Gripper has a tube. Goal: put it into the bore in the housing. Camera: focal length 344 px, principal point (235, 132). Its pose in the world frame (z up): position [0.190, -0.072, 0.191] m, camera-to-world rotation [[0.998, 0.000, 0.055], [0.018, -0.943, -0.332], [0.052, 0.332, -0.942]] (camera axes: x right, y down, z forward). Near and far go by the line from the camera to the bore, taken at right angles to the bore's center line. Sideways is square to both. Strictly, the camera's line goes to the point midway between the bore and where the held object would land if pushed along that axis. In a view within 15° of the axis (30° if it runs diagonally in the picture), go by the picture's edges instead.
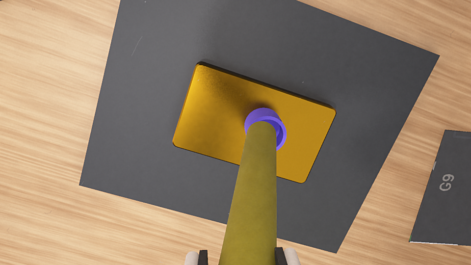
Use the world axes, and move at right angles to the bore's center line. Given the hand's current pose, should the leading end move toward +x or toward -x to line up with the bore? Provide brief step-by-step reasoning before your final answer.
Move to the right ≈ 2.6 mm, along [0.93, 0.38, 0.00]
Move away from the viewer ≈ 2.2 mm, along [0.38, -0.93, 0.00]
x: 2.6 × 0.93 + 2.2 × 0.38 = 3.3 mm
Final answer: +x

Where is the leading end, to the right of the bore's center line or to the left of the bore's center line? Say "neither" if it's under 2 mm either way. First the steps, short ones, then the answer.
Leading end at (261, 135), bore at (266, 135)
Gap along the axis ≈ 2.4 mm
Pushed straight in, it lands at (260, 133)
Its miss has a component of 4.8 px to the left
Scale that way ≈ 1.85 px/mm
Offset = 4.8 / 1.85 = 2.6 mm
Final answer: left

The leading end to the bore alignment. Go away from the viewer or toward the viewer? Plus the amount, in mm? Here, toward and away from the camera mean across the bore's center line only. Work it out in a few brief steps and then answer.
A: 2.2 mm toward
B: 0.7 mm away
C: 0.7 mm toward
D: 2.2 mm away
Leading end at (261, 135), bore at (266, 135)
Gap along the axis ≈ 2.4 mm
Pushed straight in, it lands at (260, 133)
Its miss has a component of 3.8 px toward the viewer
Scale that way ≈ 1.72 px/mm
Offset = 3.8 / 1.72 = 2.2 mm
Final answer: D

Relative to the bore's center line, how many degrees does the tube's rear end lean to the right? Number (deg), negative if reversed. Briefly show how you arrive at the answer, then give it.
Leading end at (261, 135)
50 mm back along its center line: (256, 181)
If it were straight, that would be at (276, 177)
The difference has a component of 20.2 px to the left
At about 2.5 px/mm, that's 20.2 / 2.5 = 8.1 mm
Its rear end leans asin(8.1 / 50) = 9° that way, so its leading end points to the right
Final answer: -9

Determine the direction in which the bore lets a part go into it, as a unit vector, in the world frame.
[0.00, 0.00, -1.00]

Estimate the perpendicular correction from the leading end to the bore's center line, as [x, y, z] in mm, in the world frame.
[3.3, -1.0, 0.0]

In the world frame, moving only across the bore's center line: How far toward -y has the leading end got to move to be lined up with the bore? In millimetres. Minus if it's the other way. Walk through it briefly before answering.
Move to the right ≈ 2.6 mm, along [0.93, 0.38, 0.00]
Move away from the viewer ≈ 2.2 mm, along [0.38, -0.93, 0.00]
y: 2.6 × 0.38 + 2.2 × -0.93 = -1.1 mm
Final answer: 1.1
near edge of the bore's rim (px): (261, 120)
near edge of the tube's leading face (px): (256, 121)
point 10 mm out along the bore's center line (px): (269, 141)
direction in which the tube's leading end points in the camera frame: [0.11, -0.36, 0.93]
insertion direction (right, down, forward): [-0.05, -0.33, 0.94]
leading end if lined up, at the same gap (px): (267, 136)
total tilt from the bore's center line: 9 degrees
